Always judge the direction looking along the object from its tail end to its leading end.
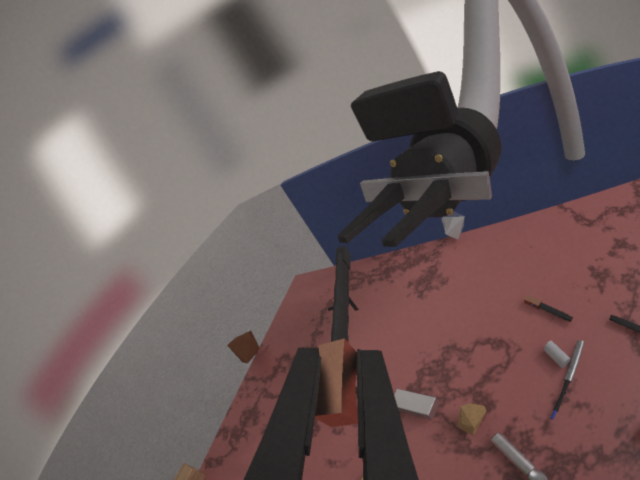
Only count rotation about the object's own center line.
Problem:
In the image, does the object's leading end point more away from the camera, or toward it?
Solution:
Away
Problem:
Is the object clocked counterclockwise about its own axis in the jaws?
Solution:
Yes
